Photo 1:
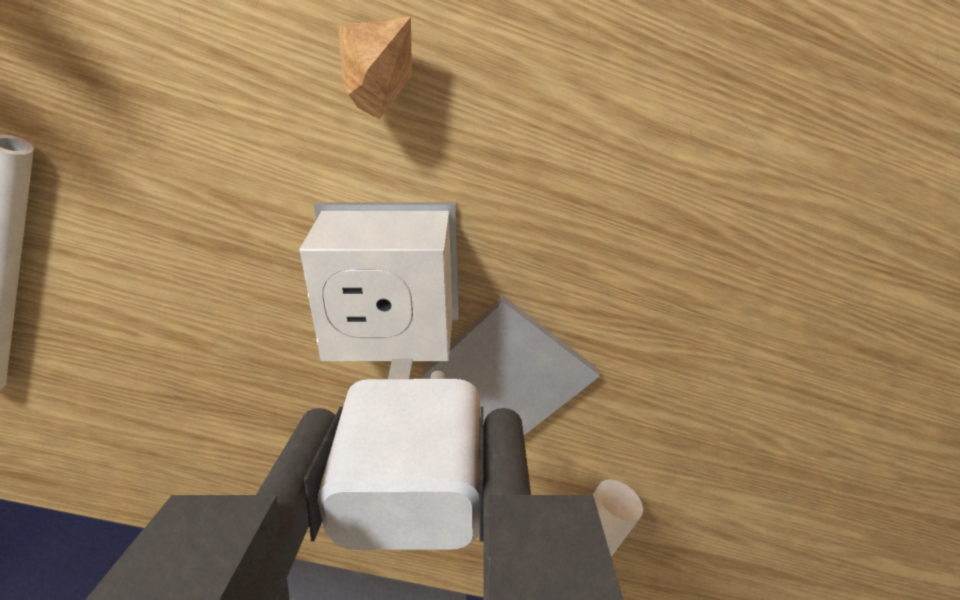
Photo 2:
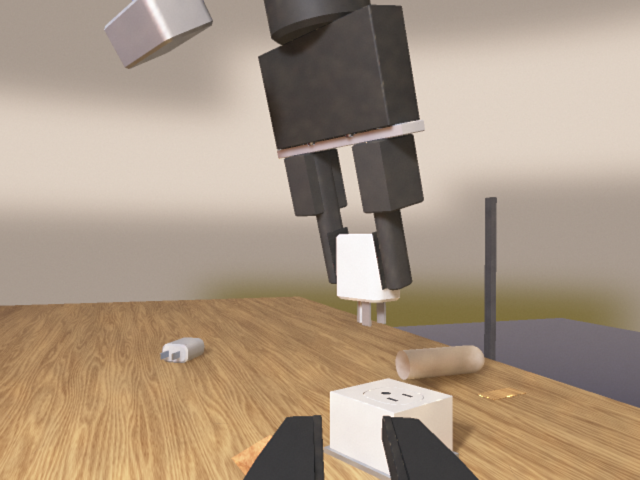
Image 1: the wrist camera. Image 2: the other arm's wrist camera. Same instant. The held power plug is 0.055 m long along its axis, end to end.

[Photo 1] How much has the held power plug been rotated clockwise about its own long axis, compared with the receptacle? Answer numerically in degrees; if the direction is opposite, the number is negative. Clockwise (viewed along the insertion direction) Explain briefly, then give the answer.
Across its tip, its midline runs from [394, 375] to [445, 375]
Matched to the receptacle, that would run from [394, 375] to [445, 375]
So it's rolled about 0°
Answer: 0

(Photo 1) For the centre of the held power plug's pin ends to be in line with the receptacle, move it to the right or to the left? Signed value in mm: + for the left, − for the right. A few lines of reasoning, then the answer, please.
Tip at [419, 375], receptacle at [368, 305]
Gap along the axis ≈ 38.9 mm
Pushed straight in, it lands at [429, 309]
Its miss has a component of 60.7 px to the right
Scale that way ≈ 2.68 px/mm
Offset = 60.7 / 2.68 = 22.6 mm
Answer: 22.6

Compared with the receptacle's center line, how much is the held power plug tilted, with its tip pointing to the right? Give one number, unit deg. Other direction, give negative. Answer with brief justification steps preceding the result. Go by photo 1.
Tip at [419, 375]
50 mm back along its center line: [402, 503]
If it were straight, that would be at [401, 505]
The difference has a component of 0.3 px to the right
At about 4.03 px/mm, that's 0.3 / 4.03 = 0.1 mm
Its rear end leans asin(0.1 / 50) = 0° that way
Answer: 0
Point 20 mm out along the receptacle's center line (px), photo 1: [358, 336]
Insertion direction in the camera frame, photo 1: [0.00, -0.53, 0.85]
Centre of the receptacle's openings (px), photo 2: [393, 395]
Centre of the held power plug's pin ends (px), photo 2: [368, 323]
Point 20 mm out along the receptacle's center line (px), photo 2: [393, 361]
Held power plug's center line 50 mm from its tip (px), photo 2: [367, 242]
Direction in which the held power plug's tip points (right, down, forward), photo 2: [0.01, 1.00, 0.01]
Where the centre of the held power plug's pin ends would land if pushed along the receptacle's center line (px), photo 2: [367, 386]

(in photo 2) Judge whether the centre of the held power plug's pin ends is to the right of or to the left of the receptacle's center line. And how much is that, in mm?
Left, 15.3 mm
